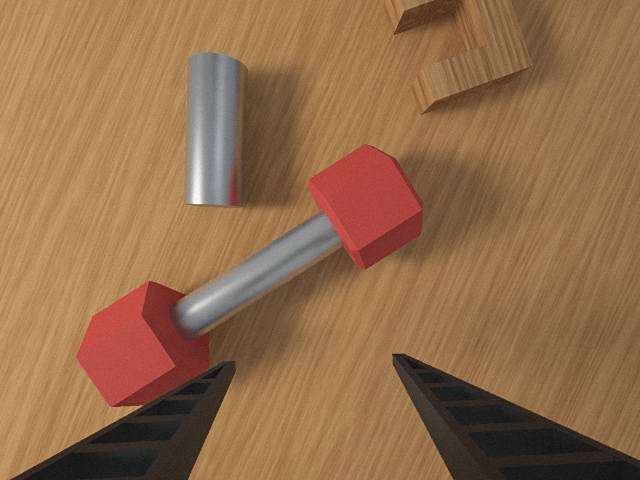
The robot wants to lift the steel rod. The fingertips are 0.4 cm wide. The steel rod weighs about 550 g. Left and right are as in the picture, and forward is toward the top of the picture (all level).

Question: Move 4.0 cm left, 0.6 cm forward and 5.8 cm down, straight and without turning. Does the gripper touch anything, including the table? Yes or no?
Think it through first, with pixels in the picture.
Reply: Path of the gripper's tip: [314, 362] to [243, 313]
Height above the table: 8.2 cm to 2.4 cm
After 5.4 cm, a finger hits the dumbbell at [186, 321].
Answer: Yes

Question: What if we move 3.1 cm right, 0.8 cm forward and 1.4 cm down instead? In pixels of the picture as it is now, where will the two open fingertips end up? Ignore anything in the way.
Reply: [312, 334] and [453, 328]

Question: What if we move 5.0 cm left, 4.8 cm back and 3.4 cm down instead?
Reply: [151, 433] and [278, 427]
